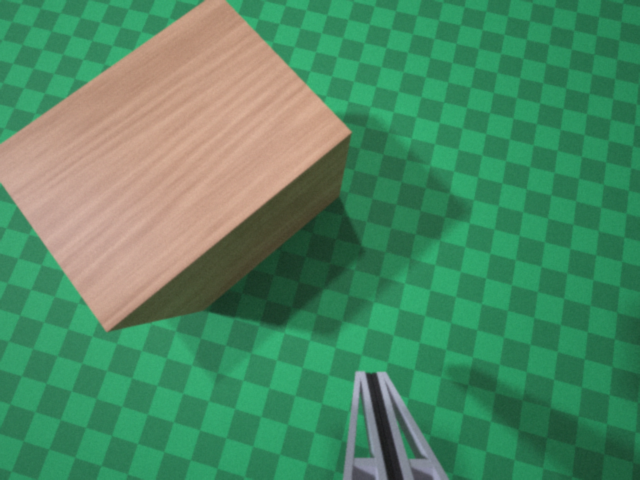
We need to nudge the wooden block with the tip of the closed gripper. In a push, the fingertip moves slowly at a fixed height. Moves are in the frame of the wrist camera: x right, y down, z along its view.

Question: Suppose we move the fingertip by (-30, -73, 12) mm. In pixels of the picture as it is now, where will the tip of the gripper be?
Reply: (278, 154)

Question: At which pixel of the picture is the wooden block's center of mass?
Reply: (208, 181)

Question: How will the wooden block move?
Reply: It slides, and turns counterclockwise by about 20° (seen from above).

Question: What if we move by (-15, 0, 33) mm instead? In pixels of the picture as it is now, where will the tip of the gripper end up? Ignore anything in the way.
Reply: (322, 339)
